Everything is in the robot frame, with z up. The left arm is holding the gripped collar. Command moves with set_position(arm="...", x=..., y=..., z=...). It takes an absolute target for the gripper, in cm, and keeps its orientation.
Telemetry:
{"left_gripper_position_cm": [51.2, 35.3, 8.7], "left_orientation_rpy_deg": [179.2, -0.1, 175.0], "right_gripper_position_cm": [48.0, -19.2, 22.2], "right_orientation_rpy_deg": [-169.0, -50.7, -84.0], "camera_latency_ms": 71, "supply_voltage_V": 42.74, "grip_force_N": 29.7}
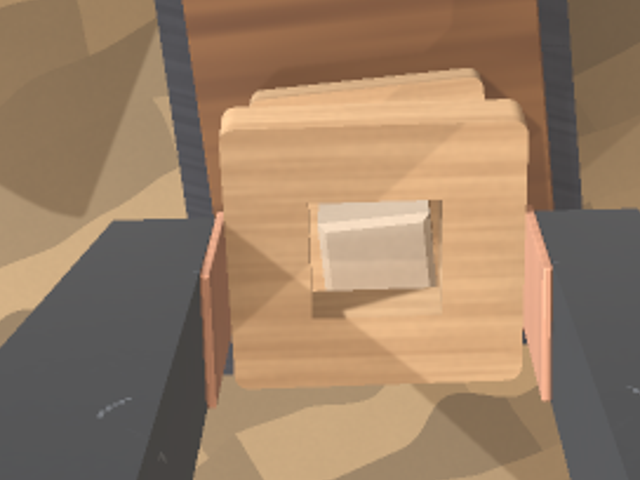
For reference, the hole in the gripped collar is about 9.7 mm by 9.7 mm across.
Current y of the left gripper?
35.3 cm
